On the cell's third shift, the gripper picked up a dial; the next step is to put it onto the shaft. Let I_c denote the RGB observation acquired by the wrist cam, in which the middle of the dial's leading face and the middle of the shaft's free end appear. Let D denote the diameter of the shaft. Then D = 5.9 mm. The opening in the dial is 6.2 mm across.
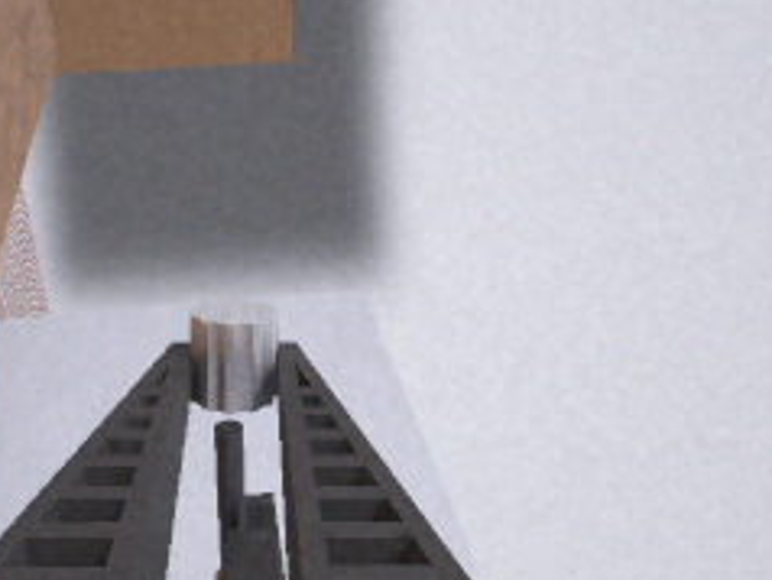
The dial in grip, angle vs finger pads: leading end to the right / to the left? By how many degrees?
left, 1°
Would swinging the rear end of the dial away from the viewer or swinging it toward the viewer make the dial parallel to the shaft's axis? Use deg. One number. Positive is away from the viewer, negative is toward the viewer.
-2
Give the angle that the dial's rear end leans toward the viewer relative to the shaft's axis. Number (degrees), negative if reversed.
-2
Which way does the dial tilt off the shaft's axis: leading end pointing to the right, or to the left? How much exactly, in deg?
left, 2°
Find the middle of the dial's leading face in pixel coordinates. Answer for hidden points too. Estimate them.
(233, 395)
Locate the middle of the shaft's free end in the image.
(228, 426)
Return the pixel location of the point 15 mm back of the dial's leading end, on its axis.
(233, 323)
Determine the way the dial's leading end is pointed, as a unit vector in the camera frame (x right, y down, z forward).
[-0.02, 0.96, 0.29]
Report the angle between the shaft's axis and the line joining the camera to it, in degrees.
62°
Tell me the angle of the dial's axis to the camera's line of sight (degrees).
66°
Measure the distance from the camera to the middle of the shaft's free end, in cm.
15.3 cm
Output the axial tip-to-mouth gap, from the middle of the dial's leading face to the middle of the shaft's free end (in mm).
6.9 mm
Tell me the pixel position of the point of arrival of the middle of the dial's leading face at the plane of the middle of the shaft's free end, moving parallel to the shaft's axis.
(234, 426)
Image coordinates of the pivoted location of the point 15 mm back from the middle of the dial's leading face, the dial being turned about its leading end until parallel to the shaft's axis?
(230, 323)
